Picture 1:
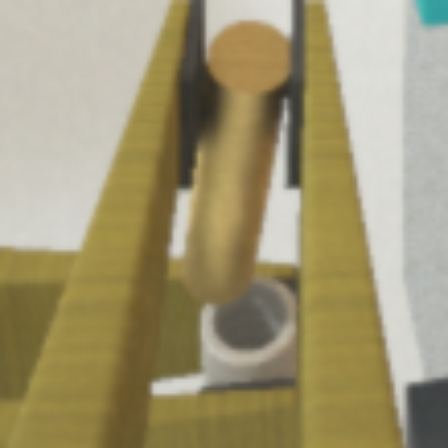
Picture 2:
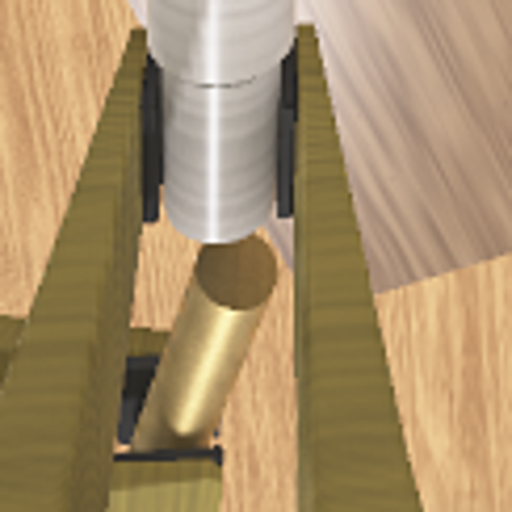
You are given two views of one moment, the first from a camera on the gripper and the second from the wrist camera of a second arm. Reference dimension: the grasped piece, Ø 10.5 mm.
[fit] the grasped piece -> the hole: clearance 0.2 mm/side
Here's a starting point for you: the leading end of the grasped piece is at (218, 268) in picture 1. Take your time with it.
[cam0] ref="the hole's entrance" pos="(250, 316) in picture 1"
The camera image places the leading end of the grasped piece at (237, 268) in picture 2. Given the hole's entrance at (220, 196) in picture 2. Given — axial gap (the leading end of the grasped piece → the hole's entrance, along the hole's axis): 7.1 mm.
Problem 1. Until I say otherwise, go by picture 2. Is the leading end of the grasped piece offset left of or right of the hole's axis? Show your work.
Tip at (237, 268), hole at (220, 196)
Gap along the axis ≈ 7.1 mm
Pushed straight in, it lands at (238, 227)
Its miss has a component of 17.7 px right
Scale that way ≈ 8.18 px/mm
Offset = 17.7 / 8.18 = 2.2 mm
So: Right
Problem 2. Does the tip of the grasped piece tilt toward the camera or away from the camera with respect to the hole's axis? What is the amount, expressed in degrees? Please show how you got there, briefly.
Tip at (237, 268)
30 mm back along its center line: (186, 400)
If it were straight, that would be at (234, 426)
The difference has a component of 26.2 px away from the camera
At about 7.47 px/mm, that's 26.2 / 7.47 = 3.5 mm
Its tail end leans asin(3.5 / 30) = 7° that way, so its tip points toward the camera
So: Toward, 7°
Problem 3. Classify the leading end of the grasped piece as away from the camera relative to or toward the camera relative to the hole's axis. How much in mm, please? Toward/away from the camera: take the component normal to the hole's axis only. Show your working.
Picture 2: tip at (237, 268), hole at (220, 196)
Picture 1: tip at (218, 268), hole at (250, 316)
Let g be the gap along the axis, d the offset away from picture 2's camera, and s the offset to the right in picture 2
s ≈ 2.2 mm
In picture 2 it looks 8.2 mm out along the axis: 0.66 g - 0.75 d + 0.01 s = 8.2
In picture 1 it looks -4.4 mm across the axis (right is positive): 1.0 d + 0.07 s = -4.4
Solving: g = 7.2 mm, d = -4.6 mm
So: Toward, 4.6 mm
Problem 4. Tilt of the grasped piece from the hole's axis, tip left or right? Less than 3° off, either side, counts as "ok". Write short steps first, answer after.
Tip at (237, 268)
30 mm back along its center line: (186, 400)
If it were straight, that would be at (234, 426)
The difference has a component of 49.1 px left
At about 7.51 px/mm, that's 49.1 / 7.51 = 6.5 mm
Its tail end leans asin(6.5 / 30) = 13° that way, so its tip points right
So: Right
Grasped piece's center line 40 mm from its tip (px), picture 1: (244, 94)
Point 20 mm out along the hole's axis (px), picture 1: (249, 210)
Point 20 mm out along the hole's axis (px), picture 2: (219, 307)
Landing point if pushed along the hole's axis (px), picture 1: (219, 304)
